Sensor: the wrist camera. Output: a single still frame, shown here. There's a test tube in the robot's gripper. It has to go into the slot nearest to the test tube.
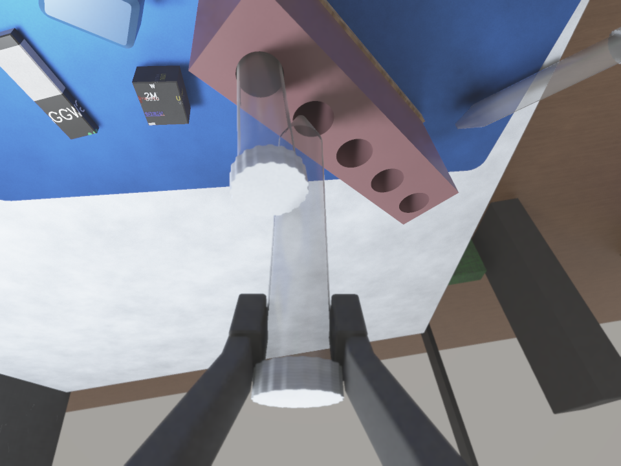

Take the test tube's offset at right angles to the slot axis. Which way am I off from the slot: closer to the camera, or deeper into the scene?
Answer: Closer to the camera.

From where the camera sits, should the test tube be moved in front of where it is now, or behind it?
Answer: behind

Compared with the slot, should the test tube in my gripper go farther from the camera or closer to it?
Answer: It should go farther from the camera.

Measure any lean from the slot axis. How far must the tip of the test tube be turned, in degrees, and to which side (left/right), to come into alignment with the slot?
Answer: 7 degrees, left

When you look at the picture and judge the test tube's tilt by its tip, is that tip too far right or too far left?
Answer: The tip is too far right.

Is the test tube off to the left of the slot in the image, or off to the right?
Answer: It's off to the left.

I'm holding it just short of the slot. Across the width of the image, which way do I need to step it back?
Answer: To the right.

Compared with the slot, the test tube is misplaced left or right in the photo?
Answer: Left
